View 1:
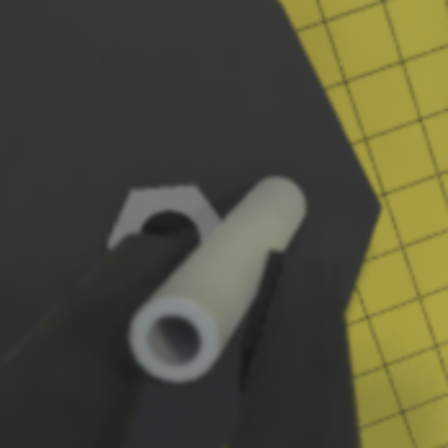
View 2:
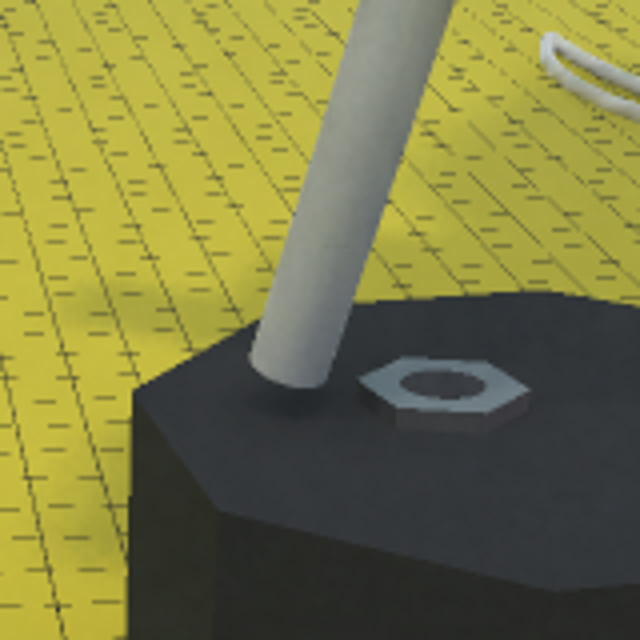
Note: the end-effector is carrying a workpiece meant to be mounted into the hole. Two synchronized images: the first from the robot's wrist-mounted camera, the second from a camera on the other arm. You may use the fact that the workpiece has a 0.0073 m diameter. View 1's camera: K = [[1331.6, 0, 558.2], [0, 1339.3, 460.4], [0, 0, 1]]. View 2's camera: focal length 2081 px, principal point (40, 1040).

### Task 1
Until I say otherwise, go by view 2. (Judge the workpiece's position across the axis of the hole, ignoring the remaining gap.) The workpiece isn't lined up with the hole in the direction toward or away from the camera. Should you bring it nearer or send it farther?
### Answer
Farther

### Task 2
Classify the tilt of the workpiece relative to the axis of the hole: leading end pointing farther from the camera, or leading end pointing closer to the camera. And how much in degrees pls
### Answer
farther, 7°

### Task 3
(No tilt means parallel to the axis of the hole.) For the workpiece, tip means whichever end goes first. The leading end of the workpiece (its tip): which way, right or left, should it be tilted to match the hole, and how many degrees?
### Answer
Right, 13°
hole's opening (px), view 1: (170, 239)
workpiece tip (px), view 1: (277, 205)
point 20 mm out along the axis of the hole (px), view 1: (180, 289)
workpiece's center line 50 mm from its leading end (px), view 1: (211, 291)
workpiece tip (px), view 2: (288, 366)
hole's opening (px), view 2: (443, 384)
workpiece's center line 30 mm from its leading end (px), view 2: (397, 30)
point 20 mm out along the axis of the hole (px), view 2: (469, 155)
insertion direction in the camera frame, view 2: [0.00, 0.80, 0.60]
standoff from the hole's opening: 2.2 mm
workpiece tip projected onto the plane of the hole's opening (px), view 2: (287, 389)
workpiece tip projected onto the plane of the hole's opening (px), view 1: (275, 201)
